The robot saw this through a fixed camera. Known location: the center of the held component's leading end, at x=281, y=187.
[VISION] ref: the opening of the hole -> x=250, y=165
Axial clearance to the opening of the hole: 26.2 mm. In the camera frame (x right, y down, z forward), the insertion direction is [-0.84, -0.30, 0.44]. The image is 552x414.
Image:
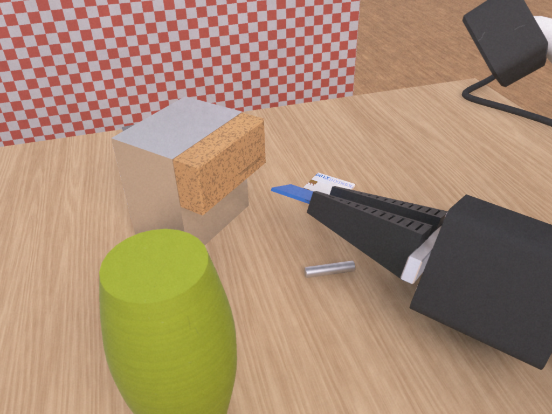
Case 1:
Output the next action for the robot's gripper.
Roll the held component 26 degrees anticlockwise, as seen from its rear end. Shift the held component 6.8 mm toward the top of the picture and 3.1 mm away from the viewer. Then push it straight in.
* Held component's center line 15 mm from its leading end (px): x=302, y=194
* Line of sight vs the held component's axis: 64 degrees
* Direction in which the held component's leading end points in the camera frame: [-0.84, -0.30, 0.44]
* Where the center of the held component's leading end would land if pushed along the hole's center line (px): x=245, y=175
